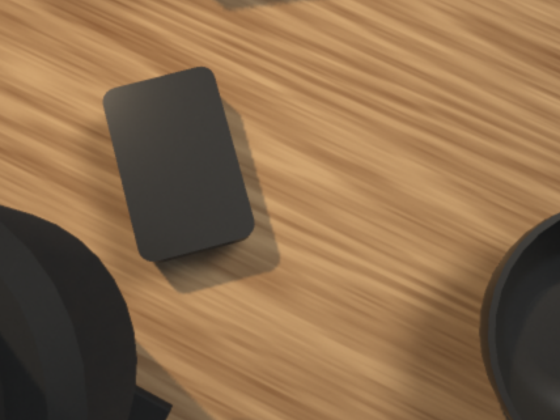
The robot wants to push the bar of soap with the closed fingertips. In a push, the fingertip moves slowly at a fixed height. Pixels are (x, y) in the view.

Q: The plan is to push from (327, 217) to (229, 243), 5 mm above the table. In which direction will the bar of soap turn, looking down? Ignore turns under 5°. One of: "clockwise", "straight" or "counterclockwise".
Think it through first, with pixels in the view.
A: In the view, it goes mostly left.
The center of mass is at (179, 166). Projected to the push's height, it's at (181, 170).
The push's line passes below the center of mass.
Pushing left, below the center of mass, turns it clockwise.
Answer: clockwise
